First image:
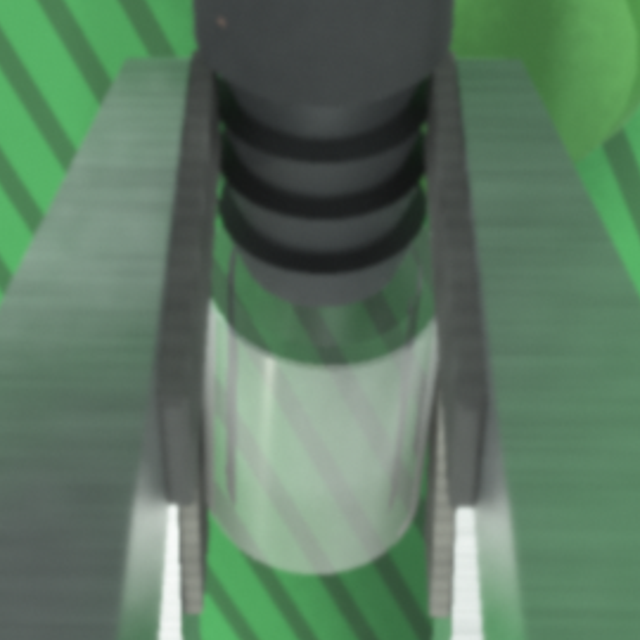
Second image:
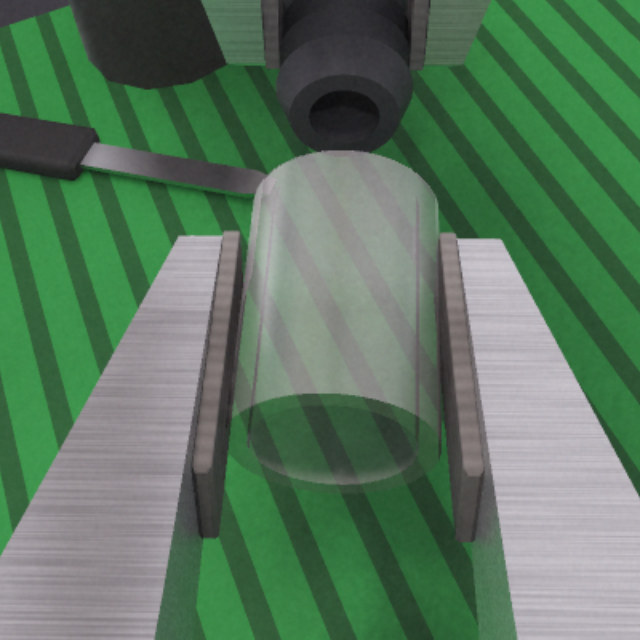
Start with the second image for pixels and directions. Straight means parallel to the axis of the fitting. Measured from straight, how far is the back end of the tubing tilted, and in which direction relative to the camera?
5°, away from the camera

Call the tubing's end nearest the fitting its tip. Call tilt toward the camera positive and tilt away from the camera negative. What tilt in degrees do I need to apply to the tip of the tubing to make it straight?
-5°

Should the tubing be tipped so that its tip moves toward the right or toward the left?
Its tip should move toward the left.

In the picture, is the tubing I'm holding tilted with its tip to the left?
No

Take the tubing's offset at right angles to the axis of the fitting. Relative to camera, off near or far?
Far
